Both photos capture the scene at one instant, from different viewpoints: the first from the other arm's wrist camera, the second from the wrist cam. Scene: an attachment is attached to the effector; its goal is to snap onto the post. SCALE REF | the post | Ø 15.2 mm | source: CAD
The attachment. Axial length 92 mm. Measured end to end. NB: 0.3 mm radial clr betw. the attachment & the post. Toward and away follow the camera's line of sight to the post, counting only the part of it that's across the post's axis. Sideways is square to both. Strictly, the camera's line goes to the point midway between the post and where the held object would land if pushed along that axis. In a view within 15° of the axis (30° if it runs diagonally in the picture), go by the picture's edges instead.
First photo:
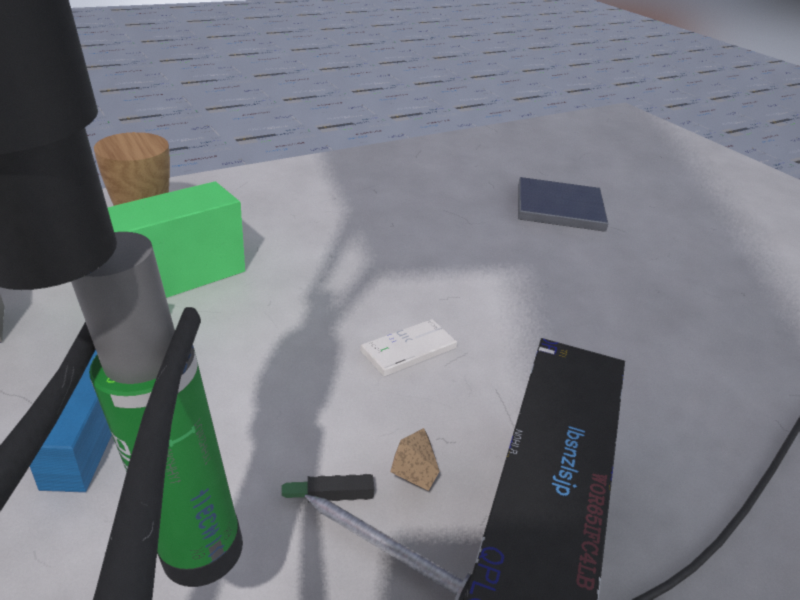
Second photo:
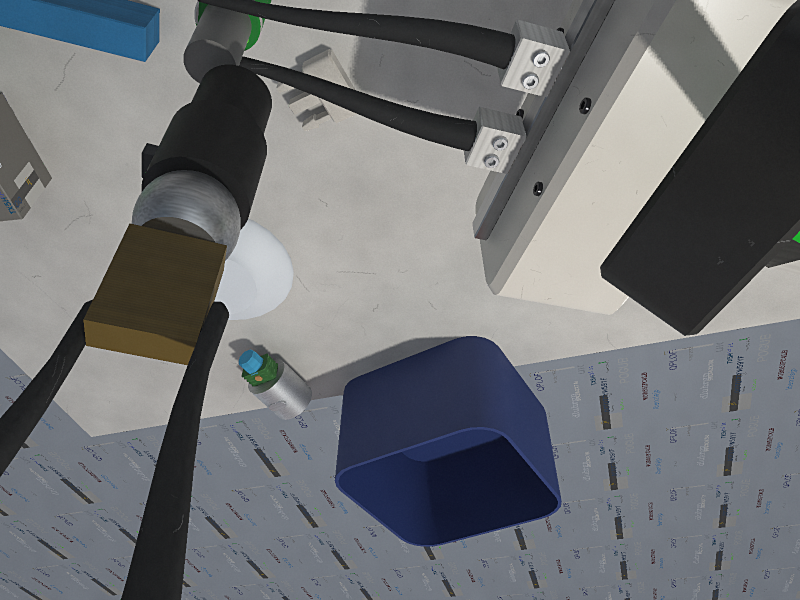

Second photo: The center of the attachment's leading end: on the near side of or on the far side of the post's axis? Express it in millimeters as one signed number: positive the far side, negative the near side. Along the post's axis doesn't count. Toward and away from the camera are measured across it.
3.0
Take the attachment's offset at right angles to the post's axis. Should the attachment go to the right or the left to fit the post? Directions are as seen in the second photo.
It should go to the left.
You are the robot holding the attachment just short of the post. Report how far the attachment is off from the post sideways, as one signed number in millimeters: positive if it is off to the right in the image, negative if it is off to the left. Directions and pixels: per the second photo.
+9.9 mm
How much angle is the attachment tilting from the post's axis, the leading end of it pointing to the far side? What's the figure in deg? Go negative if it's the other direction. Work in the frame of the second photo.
0
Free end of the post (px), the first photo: x=109, y=253
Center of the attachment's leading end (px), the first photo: x=50, y=254
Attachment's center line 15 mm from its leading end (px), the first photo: x=21, y=171
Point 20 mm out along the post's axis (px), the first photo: x=76, y=150
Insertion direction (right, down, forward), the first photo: [0.00, 0.80, 0.59]
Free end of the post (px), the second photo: x=209, y=64
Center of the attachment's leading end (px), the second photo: x=236, y=97
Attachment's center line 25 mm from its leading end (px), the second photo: x=217, y=147
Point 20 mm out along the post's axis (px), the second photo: x=194, y=102
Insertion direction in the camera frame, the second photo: [0.02, -0.74, 0.67]
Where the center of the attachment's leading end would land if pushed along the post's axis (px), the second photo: x=239, y=87
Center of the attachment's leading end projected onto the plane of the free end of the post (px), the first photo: x=60, y=281
